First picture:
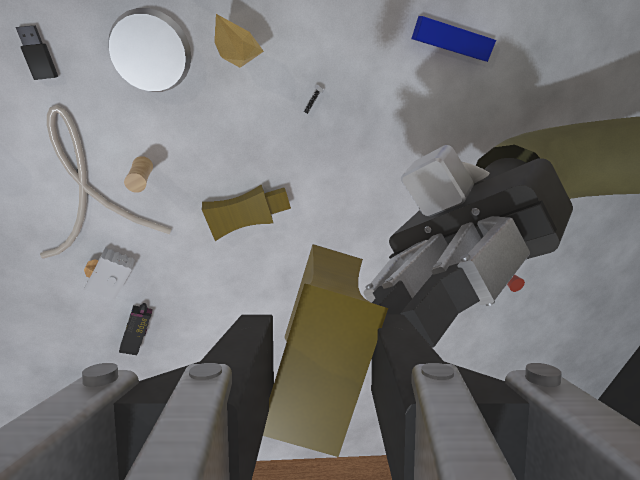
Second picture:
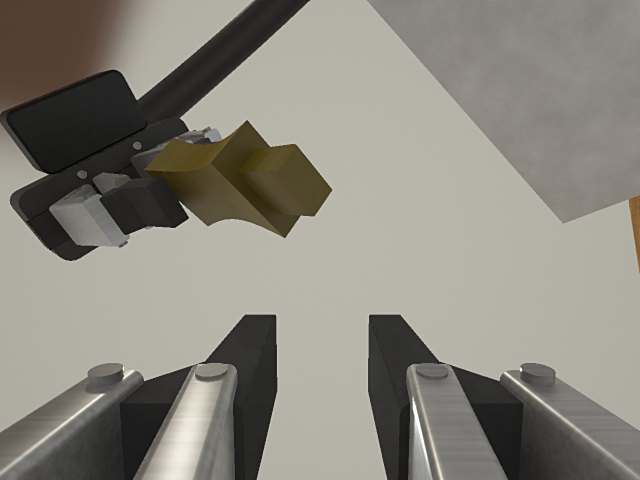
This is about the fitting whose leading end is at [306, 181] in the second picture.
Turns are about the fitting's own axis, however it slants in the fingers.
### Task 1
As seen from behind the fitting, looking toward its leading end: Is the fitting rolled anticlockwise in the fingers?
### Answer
no
